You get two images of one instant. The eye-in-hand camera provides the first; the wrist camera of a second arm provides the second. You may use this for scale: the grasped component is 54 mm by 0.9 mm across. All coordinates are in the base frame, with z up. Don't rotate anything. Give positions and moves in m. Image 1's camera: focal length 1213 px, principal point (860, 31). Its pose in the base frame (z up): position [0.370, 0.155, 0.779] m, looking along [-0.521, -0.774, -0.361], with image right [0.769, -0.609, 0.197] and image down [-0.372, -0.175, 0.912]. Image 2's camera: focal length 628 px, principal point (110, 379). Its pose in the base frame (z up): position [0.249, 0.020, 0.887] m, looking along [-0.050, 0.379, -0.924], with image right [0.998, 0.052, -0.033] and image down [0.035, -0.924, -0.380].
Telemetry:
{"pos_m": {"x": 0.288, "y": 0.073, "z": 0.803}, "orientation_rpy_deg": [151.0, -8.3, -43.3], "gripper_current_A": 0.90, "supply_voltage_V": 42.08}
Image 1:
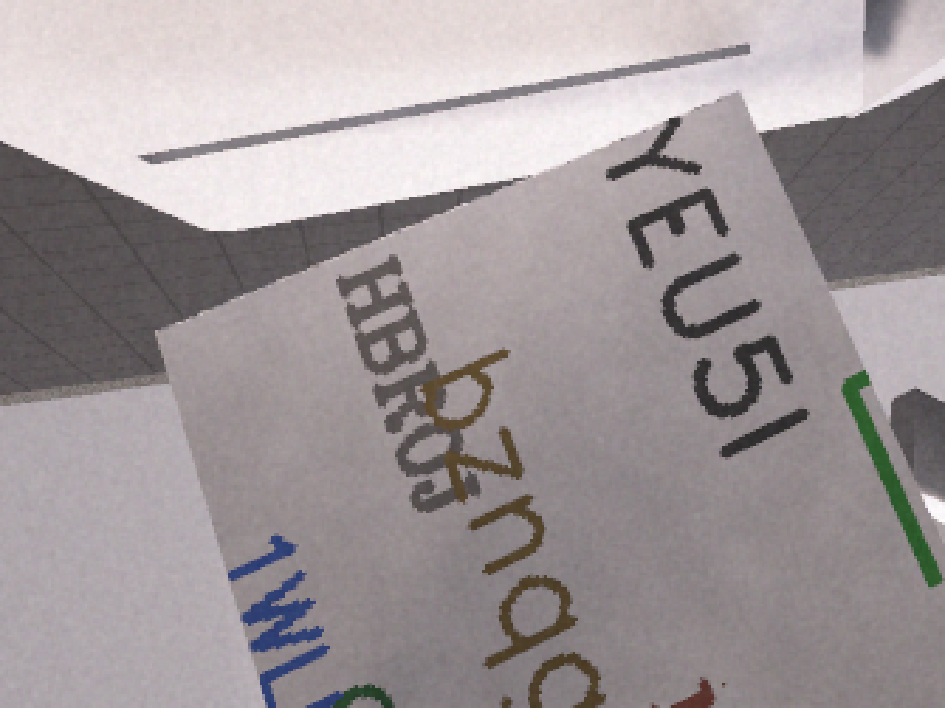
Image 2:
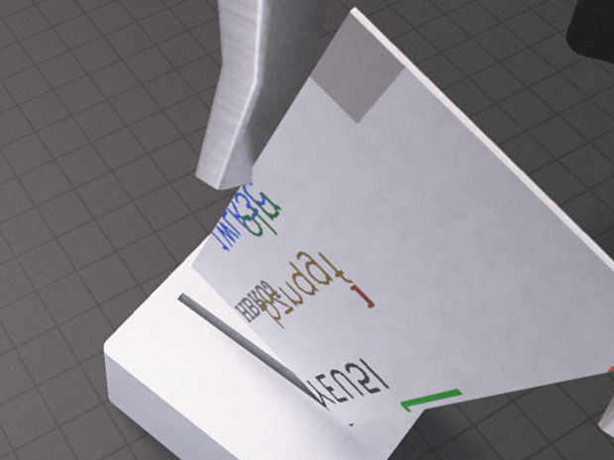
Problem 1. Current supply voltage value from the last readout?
42.08 V
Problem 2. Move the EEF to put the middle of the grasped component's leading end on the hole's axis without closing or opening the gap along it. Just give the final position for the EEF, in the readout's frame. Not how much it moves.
{"x": 0.289, "y": 0.074, "z": 0.803}
